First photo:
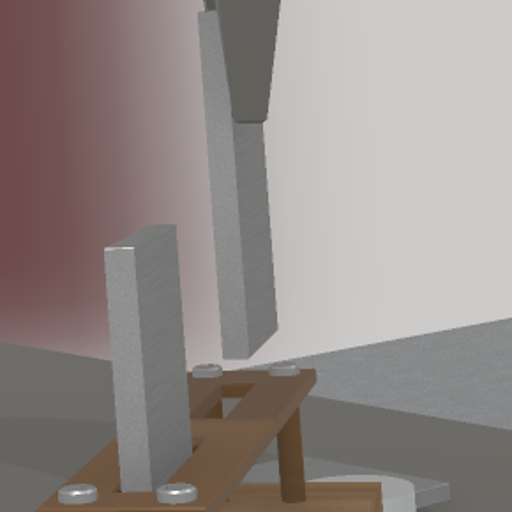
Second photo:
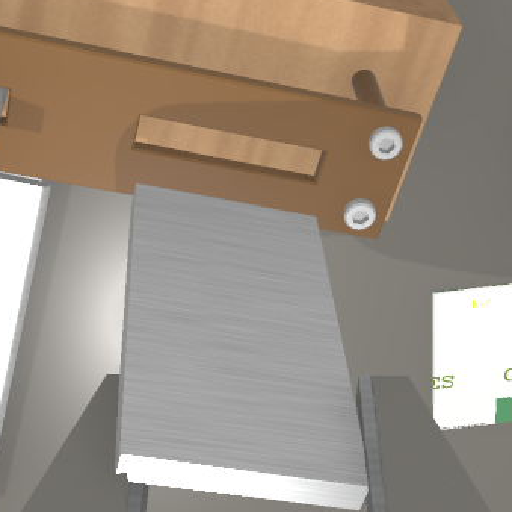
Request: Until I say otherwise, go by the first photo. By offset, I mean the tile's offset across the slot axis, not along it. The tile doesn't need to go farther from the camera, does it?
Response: Yes, it does.

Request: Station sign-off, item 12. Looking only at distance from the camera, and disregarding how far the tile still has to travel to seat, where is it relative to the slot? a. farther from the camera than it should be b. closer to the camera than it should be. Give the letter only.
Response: b

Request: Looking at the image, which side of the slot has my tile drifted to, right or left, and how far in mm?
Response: Right, 6 mm

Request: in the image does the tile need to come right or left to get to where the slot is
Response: left

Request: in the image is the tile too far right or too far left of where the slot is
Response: too far right
